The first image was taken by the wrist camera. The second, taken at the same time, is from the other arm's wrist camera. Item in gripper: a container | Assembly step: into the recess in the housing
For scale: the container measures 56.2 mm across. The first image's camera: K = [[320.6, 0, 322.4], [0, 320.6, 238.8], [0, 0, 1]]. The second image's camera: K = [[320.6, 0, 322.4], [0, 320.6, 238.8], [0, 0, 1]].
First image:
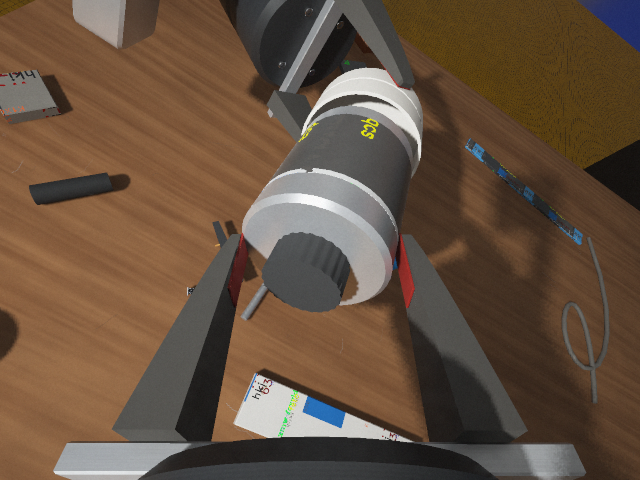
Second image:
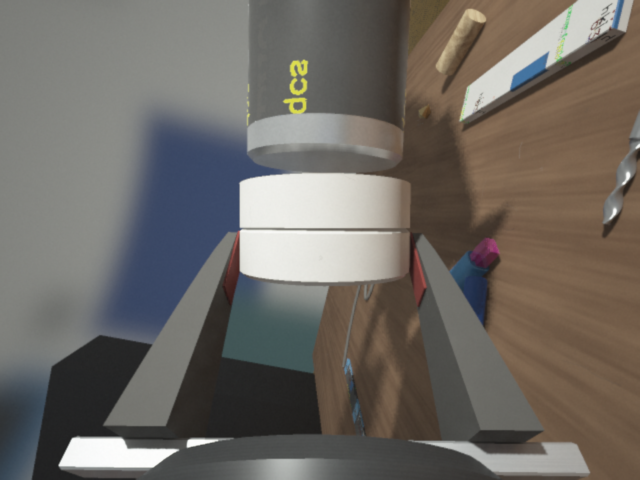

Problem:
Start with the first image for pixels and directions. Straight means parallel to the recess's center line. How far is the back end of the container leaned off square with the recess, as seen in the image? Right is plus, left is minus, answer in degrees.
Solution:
-3.0°
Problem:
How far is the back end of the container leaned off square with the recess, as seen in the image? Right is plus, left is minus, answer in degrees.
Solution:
-3.0°
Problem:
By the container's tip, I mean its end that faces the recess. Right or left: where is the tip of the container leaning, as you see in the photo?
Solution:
right
